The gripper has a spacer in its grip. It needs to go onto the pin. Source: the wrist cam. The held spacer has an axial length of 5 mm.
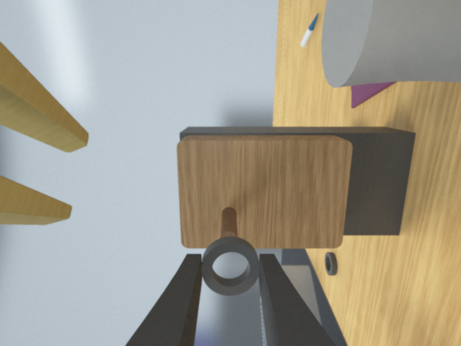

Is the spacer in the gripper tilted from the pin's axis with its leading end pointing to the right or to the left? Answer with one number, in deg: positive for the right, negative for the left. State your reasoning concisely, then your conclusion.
Leading end at (229, 262)
10 mm back along its center line: (232, 276)
If it were straight, that would be at (229, 277)
The difference has a component of 2.2 px to the right
At about 2.84 px/mm, that's 2.2 / 2.84 = 0.8 mm
Its rear end leans asin(0.8 / 10) = 5° that way, so its leading end points to the left
=> -5

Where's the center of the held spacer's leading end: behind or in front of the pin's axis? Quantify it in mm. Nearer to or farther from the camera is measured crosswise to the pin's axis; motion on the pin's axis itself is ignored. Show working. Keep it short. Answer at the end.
Leading end at (229, 262), pin at (228, 239)
Gap along the axis ≈ 12.0 mm
Pushed straight on, it lands at (230, 246)
Its miss has a component of 7.1 px away from the viewer
Scale that way ≈ 2.14 px/mm
Offset = 7.1 / 2.14 = 3.3 mm
=> 3.3 mm behind
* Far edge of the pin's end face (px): (228, 247)
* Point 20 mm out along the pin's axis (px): (228, 266)
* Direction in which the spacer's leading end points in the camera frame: [-0.08, -0.21, 0.97]
